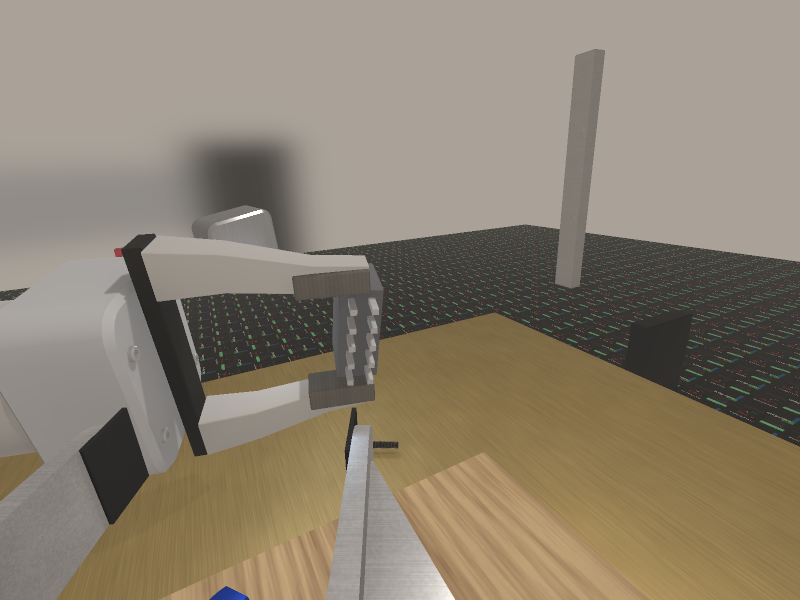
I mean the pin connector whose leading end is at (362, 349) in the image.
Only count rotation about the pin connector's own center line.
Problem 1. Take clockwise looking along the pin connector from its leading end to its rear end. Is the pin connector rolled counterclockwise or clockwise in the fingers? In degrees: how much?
Clockwise, 5.7 degrees
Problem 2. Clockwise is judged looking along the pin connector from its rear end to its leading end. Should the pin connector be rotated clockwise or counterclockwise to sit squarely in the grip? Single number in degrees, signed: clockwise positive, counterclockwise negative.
5.7
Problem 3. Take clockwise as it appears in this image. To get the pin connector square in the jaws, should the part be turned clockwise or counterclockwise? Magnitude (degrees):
Counterclockwise, 5.7 degrees
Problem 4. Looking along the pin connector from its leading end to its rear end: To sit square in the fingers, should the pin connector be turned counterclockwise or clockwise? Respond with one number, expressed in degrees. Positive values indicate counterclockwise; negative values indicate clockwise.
5.7
